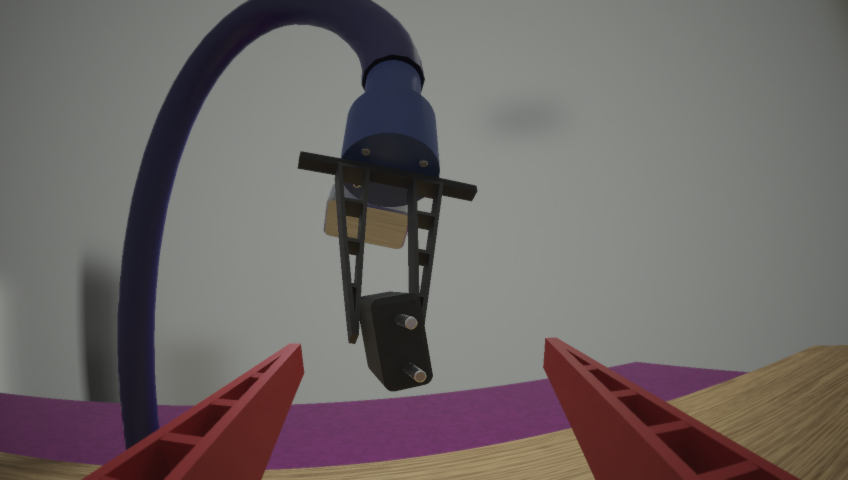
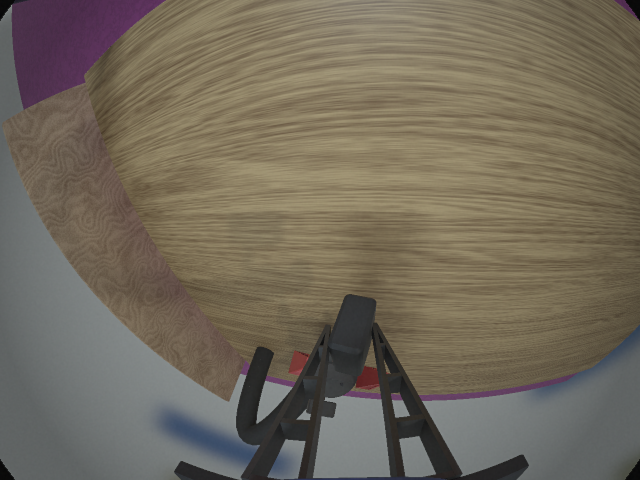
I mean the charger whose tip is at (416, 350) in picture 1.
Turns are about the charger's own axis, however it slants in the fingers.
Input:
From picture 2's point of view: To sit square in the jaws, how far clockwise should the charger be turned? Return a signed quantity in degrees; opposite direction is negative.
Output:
-17
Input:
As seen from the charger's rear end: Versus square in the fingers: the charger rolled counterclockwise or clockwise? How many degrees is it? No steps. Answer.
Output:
clockwise, 17 degrees
